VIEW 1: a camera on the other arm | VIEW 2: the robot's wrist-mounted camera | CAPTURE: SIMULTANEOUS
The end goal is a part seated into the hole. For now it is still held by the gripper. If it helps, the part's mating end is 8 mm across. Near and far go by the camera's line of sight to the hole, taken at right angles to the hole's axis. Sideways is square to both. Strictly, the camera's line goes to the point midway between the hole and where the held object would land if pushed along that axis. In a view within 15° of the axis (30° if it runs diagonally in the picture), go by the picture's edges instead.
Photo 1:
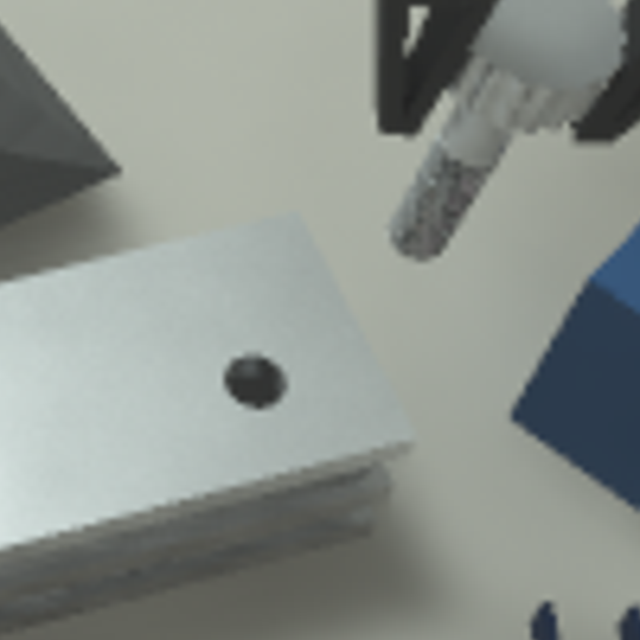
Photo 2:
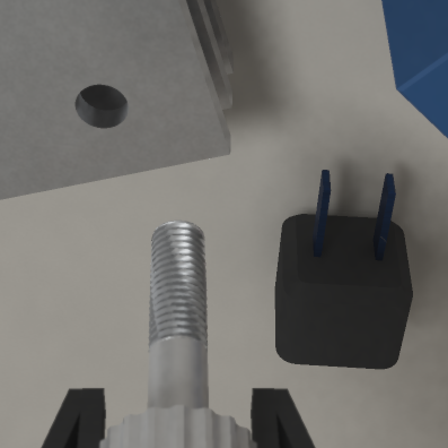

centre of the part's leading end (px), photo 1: (415, 237)
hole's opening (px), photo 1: (255, 381)
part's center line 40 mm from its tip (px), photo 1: (529, 44)
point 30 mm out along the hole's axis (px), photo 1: (296, 262)
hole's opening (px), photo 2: (101, 106)
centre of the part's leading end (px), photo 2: (178, 237)
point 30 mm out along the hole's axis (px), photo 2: (79, 224)
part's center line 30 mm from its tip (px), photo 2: (178, 409)
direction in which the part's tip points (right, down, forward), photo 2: [0.00, -0.69, 0.72]
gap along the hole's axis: 33.7 mm
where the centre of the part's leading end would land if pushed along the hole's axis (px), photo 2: (189, 102)
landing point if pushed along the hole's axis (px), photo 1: (357, 373)

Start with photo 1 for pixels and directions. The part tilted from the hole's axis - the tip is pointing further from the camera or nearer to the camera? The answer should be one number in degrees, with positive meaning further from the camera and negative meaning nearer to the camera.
1

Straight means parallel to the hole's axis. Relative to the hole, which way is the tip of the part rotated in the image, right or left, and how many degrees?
Left, 4 degrees

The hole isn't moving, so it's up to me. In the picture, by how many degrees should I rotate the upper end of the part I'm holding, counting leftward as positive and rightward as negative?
4°

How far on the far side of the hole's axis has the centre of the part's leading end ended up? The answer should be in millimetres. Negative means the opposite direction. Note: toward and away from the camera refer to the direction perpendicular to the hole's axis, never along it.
7.5

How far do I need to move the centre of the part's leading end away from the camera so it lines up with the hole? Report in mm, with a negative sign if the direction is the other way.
-7.5

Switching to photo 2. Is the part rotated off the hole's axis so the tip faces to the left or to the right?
left

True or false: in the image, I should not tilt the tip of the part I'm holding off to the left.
True
